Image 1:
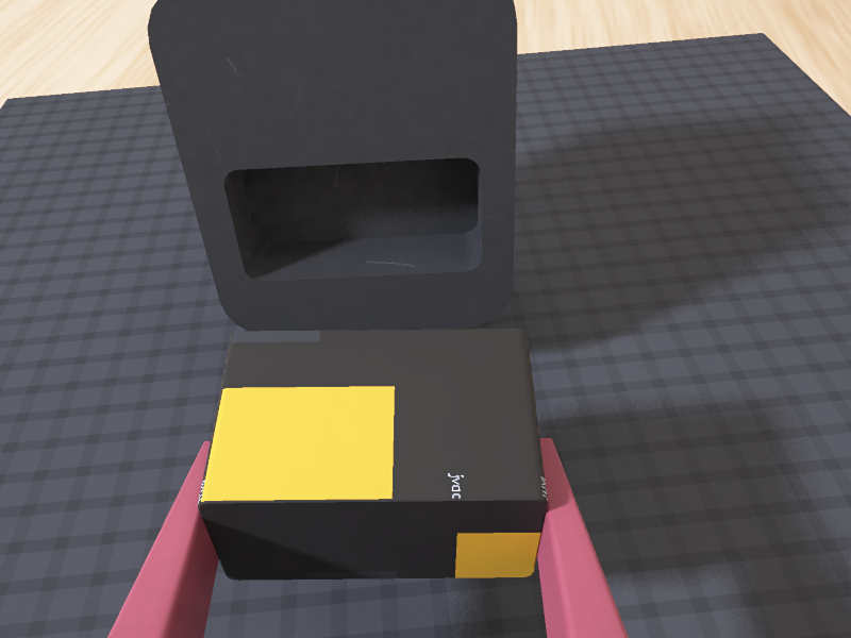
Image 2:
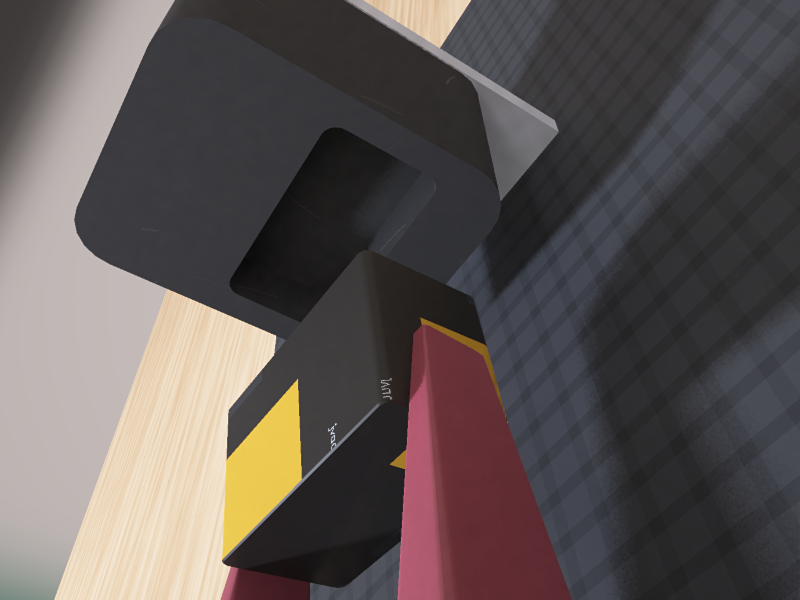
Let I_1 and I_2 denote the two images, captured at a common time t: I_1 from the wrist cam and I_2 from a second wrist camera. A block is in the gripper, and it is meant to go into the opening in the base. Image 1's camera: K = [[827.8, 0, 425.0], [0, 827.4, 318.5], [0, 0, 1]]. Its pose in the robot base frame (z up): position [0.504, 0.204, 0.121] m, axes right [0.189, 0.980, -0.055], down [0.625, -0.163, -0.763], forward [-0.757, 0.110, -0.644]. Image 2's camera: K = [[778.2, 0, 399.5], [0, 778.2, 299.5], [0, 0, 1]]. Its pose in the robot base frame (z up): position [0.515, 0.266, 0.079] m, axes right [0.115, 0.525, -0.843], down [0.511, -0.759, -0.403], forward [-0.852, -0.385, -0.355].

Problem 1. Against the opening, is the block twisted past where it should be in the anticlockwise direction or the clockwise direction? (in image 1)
clockwise
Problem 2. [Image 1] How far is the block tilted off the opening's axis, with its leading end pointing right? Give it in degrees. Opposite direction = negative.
-1
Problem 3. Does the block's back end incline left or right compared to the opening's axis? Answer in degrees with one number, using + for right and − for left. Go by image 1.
1
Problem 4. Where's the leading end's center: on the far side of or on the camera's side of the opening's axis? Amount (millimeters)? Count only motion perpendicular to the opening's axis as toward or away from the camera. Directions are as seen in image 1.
1 mm to the far side
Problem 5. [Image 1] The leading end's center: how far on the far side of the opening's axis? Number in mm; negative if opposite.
1
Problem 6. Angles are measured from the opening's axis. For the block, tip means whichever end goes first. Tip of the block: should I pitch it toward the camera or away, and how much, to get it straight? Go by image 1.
Away, 7°
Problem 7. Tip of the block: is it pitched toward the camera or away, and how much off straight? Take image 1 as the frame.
Toward, 7°
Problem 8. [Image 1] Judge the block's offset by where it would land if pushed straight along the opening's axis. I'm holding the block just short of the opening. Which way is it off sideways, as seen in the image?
Right.
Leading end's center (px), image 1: (382, 375)
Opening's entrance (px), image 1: (357, 223)
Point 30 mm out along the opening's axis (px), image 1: (346, 338)
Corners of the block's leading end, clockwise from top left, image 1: (229, 330), (528, 327), (516, 415), (253, 418)
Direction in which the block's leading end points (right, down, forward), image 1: [-0.01, -0.74, 0.67]
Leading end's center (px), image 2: (345, 358)
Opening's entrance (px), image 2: (328, 238)
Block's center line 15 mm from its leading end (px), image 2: (353, 440)
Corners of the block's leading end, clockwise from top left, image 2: (363, 245), (477, 298), (331, 445), (225, 413)
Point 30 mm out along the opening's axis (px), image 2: (318, 348)
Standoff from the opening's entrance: 36 mm
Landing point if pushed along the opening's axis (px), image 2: (352, 224)
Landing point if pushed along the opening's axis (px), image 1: (388, 232)
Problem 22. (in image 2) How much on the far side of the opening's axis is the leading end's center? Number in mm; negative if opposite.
-4
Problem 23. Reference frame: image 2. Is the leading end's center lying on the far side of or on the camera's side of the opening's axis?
Camera's side
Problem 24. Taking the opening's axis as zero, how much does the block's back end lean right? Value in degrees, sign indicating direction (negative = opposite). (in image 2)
7
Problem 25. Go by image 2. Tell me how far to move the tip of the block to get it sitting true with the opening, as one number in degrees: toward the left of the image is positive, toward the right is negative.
-7°
